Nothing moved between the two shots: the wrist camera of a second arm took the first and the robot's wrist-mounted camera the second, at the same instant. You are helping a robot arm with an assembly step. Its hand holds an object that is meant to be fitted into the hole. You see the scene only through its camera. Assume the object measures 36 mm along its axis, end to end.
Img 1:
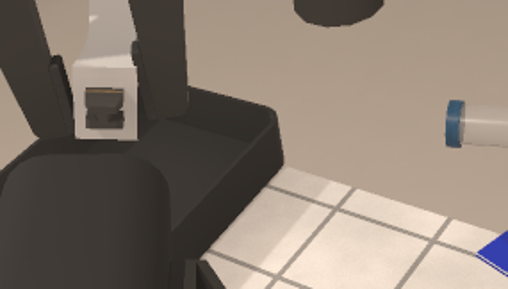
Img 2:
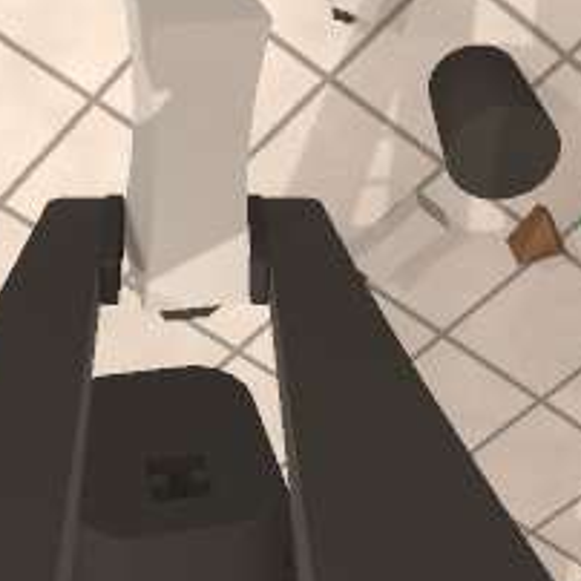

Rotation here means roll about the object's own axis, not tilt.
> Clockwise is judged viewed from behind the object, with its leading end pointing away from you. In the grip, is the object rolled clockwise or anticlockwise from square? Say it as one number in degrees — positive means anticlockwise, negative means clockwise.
+12

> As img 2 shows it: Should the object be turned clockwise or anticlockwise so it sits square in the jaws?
clockwise

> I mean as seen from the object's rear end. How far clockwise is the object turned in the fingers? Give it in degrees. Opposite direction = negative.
-12

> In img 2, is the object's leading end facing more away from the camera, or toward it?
away
